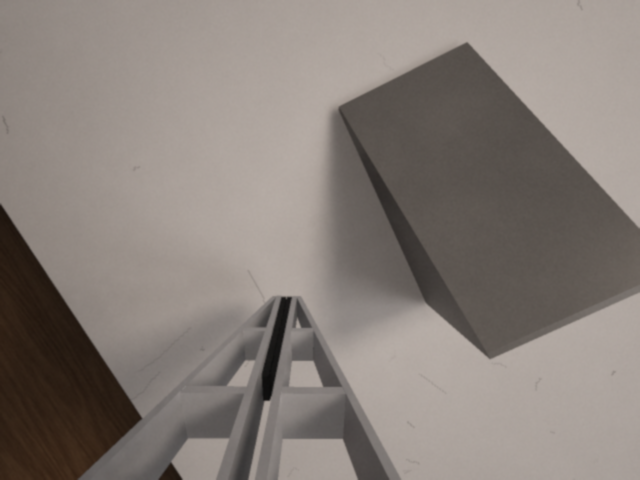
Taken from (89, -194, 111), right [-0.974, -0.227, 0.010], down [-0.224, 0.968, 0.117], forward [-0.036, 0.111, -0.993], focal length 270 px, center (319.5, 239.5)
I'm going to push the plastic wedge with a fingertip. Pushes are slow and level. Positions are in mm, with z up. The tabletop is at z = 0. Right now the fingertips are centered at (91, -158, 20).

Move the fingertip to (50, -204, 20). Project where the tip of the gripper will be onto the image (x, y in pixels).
(436, 205)

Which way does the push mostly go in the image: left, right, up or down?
right

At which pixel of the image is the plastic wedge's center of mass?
(476, 210)

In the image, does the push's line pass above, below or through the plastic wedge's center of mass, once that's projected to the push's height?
Above it

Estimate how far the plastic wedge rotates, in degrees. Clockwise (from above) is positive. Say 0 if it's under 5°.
13

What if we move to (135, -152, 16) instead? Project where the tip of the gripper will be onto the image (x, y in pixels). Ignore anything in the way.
(165, 291)

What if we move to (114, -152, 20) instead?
(218, 308)
